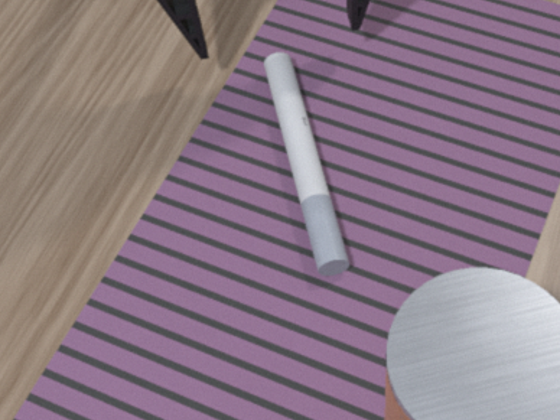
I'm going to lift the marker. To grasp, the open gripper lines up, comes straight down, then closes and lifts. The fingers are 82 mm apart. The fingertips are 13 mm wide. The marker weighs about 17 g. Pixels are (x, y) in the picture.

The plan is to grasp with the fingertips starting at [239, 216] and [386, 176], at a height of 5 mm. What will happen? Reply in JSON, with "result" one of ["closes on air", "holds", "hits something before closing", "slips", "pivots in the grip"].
{"result": "holds"}
